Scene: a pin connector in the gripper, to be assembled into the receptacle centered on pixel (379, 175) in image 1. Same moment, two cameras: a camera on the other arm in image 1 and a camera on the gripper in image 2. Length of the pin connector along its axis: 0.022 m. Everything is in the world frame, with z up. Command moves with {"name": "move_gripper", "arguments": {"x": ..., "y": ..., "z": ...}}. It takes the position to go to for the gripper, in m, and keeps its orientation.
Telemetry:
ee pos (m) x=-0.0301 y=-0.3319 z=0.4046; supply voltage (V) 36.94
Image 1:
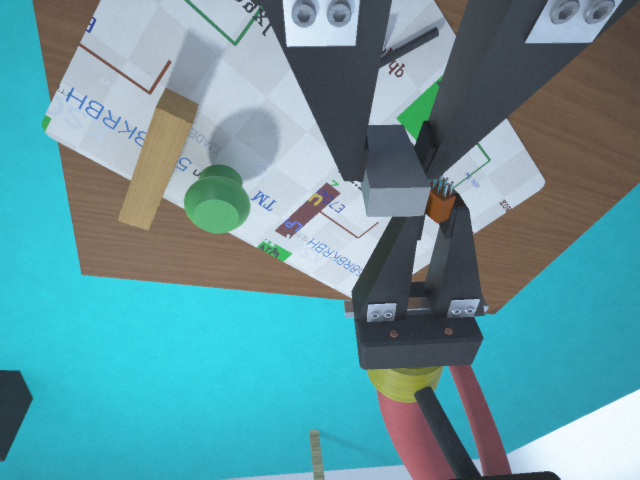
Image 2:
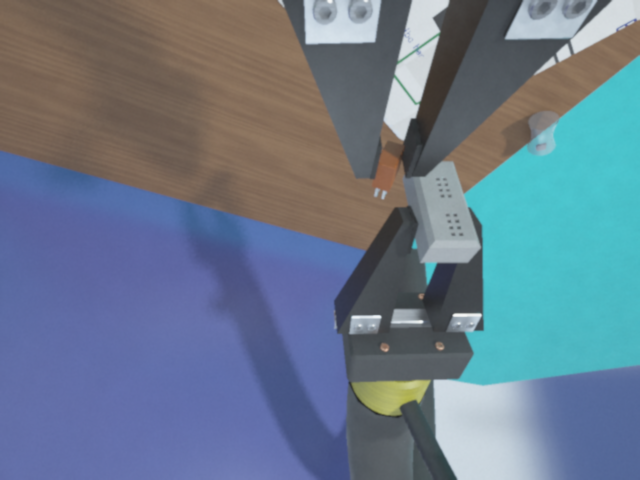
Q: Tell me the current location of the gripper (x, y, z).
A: x=-0.0301 y=-0.3319 z=0.4046
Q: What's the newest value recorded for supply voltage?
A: 36.94 V
